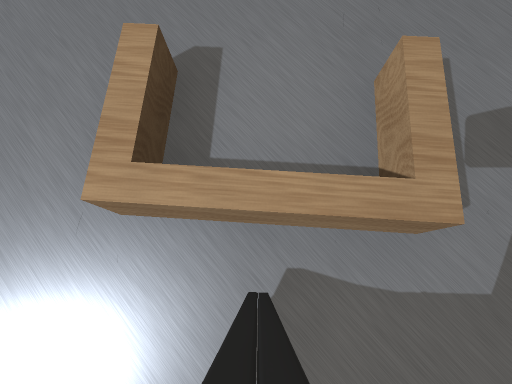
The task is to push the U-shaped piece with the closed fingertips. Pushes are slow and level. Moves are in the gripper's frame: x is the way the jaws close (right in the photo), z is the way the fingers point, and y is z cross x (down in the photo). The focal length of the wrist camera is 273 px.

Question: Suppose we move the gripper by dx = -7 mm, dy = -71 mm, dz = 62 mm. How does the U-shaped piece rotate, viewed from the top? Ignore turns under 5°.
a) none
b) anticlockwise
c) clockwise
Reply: c

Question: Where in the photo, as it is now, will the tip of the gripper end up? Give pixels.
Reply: (247, 95)

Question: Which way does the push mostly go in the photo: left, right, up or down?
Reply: up

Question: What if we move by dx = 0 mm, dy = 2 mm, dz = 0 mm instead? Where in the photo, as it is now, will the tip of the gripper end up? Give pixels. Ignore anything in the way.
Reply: (257, 304)
